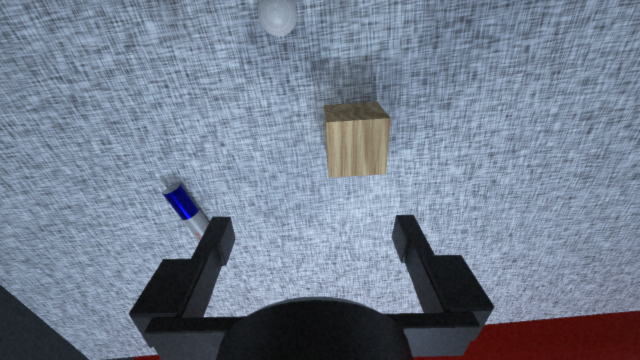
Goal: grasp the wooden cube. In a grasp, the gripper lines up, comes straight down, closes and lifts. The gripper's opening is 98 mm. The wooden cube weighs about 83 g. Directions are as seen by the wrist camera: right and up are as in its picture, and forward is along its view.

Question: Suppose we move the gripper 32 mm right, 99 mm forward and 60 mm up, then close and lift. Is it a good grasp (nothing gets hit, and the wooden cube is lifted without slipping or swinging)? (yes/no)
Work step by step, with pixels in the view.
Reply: Open fingertips: [299, 148] and [397, 148]
Their height above the table: 16 mm
Way in: clear.
The fingers overlap it by 36 mm from their tips.
Width at the pads: 51 mm
Once gripped, the pads press on it head-on.
Weight: about 83 g
Center of mass: [353, 138], 15 mm horizontally from the middle of where it's gripped
The pads can hold that.
Answer: yes

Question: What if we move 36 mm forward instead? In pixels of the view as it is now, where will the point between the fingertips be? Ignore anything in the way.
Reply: [315, 218]

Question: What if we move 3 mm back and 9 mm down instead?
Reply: [314, 242]

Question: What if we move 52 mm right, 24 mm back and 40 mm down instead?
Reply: [412, 312]

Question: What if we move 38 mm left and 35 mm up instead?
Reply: [252, 170]

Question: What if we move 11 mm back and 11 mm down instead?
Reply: [313, 249]

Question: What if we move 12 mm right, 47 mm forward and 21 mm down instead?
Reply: [331, 243]

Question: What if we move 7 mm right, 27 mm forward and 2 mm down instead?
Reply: [325, 223]

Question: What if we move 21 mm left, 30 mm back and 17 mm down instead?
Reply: [270, 272]
